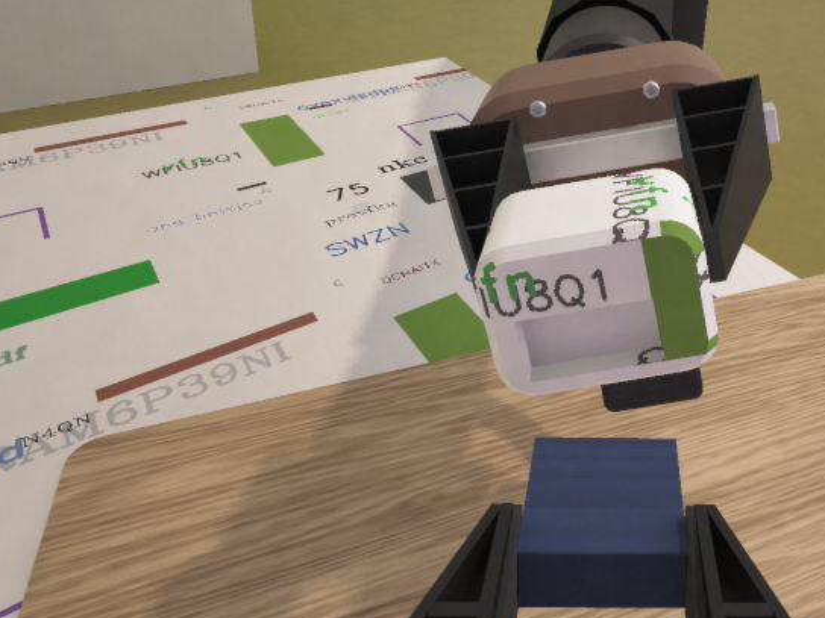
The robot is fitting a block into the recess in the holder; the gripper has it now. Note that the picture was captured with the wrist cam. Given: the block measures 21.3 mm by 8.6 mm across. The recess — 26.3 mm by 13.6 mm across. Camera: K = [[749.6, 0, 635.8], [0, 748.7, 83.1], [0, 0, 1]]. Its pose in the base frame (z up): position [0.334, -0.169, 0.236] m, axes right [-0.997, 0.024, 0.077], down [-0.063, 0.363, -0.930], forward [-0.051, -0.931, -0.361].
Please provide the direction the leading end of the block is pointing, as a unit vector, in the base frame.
[-0.01, -0.99, -0.14]
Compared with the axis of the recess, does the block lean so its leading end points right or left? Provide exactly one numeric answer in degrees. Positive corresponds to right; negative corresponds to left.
1
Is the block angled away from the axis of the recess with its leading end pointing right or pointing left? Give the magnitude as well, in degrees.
right, 1°
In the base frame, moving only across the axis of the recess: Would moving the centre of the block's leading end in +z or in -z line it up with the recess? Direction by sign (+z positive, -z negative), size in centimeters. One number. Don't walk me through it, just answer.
0.16
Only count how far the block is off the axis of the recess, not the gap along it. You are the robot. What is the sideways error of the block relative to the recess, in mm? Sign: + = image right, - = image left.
+3.0 mm
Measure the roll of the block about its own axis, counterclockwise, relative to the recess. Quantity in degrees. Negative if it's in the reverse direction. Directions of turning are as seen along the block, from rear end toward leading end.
-11
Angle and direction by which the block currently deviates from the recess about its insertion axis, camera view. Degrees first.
11° clockwise
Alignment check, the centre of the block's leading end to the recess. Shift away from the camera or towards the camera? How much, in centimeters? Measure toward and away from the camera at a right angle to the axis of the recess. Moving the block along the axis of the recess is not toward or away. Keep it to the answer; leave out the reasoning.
towards, 0.17 cm
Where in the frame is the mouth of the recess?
(590, 341)
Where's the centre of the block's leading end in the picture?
(605, 461)
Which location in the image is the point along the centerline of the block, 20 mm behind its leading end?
(602, 575)
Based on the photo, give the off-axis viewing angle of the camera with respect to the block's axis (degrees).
40°
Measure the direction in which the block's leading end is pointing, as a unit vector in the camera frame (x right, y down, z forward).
[-0.02, -0.23, 0.97]
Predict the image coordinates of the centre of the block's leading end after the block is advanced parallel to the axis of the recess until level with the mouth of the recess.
(606, 349)
